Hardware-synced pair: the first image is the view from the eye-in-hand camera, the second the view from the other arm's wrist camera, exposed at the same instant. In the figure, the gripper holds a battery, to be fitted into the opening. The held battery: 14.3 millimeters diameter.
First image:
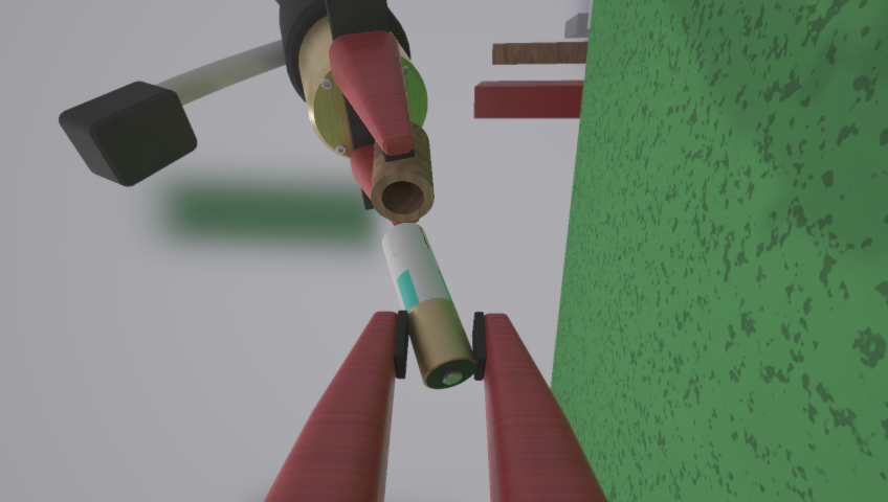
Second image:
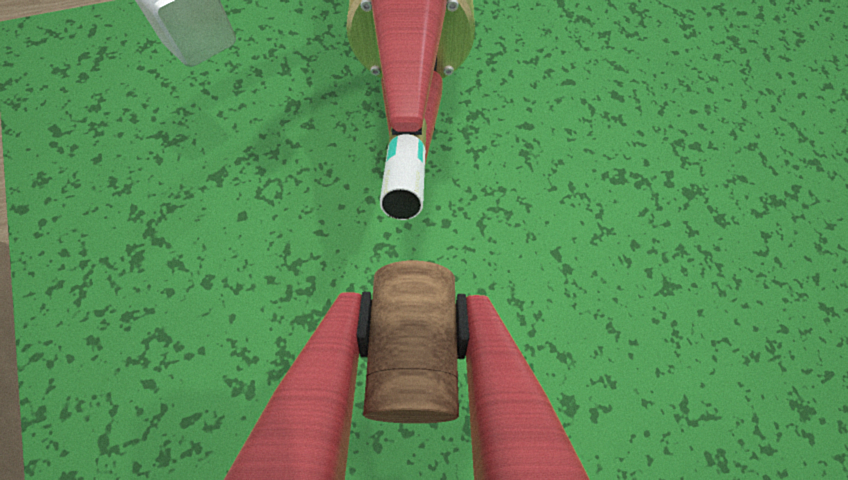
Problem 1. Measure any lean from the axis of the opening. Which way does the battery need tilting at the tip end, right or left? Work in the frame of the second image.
Right

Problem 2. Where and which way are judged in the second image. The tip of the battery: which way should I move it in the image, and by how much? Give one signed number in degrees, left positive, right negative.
-2°

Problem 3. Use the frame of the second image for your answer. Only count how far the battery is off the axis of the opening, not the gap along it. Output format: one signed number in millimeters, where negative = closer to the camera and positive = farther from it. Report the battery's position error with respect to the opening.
0.7

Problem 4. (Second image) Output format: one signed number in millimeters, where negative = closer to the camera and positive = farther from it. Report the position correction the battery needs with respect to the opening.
-0.7

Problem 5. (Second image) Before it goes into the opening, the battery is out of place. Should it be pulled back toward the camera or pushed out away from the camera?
Pulled back

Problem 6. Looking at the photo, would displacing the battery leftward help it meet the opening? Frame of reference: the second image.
No

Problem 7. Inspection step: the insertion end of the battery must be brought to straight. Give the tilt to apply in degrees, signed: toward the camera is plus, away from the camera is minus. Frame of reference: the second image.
-13°
